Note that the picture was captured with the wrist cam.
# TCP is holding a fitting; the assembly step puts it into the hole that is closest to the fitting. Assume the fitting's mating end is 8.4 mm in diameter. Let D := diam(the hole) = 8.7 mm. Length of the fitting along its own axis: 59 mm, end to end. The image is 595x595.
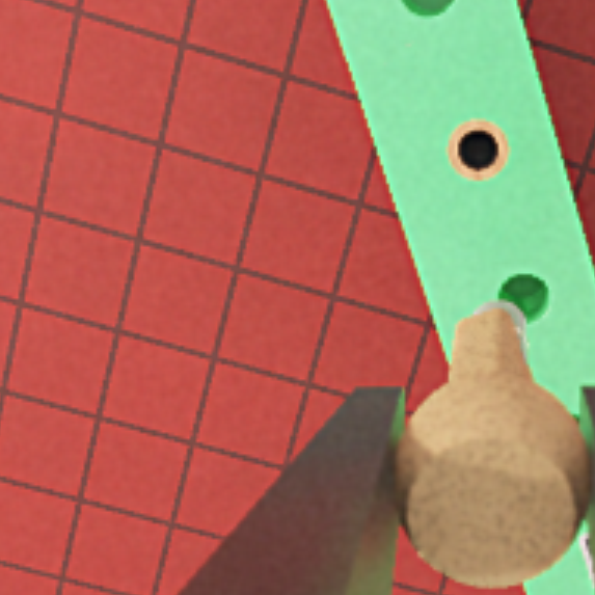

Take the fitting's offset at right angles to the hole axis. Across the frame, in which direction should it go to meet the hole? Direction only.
right
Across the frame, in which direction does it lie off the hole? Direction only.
left
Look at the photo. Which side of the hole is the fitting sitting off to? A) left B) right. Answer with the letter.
A
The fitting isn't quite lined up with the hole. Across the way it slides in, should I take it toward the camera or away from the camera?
away
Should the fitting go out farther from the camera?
Yes
